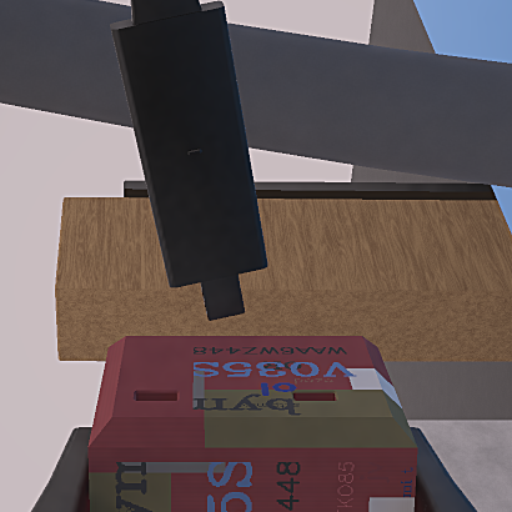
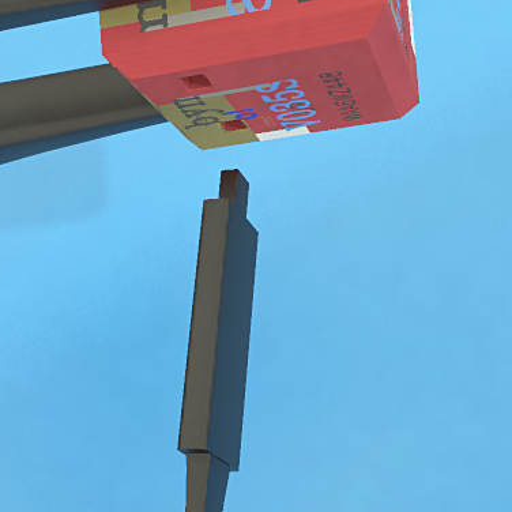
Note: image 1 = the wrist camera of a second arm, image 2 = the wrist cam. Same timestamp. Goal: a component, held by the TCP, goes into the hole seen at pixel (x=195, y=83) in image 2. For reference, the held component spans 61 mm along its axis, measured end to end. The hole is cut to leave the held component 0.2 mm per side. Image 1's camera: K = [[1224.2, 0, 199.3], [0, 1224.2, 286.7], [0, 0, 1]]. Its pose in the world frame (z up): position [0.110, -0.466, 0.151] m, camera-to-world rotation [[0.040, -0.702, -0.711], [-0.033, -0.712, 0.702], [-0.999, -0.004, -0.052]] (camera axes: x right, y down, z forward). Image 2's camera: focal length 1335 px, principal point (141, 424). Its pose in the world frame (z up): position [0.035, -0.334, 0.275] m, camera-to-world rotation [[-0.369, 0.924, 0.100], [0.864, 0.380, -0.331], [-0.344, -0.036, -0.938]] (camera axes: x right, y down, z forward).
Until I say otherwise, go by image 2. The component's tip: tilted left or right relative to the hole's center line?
Right
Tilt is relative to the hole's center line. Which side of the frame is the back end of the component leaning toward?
Left
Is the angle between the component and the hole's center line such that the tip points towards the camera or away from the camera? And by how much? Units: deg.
9 degrees away
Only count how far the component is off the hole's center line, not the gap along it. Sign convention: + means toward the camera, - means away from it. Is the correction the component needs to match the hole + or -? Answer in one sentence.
The correction is +.
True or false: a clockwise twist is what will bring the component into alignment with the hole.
True
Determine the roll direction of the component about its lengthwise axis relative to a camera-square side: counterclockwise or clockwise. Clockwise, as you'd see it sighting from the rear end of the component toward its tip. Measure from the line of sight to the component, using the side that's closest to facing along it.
Counterclockwise
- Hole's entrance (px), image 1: (156, 395)
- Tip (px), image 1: (225, 313)
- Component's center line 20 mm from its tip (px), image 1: (188, 124)
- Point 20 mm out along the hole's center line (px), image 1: (154, 202)
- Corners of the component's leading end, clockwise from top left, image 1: (206, 313), (242, 305), (245, 313), (208, 321)
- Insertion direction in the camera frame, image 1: [0.00, 0.95, 0.30]
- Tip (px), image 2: (235, 176)
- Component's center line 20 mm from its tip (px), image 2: (218, 360)
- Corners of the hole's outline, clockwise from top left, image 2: (178, 78), (202, 74), (212, 87), (189, 91)
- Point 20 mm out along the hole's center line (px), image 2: (210, 279)
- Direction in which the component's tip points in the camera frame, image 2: [0.10, -0.97, 0.22]
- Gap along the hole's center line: 8.2 mm
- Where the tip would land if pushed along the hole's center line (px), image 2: (229, 100)
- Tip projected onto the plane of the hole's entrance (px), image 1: (225, 388)
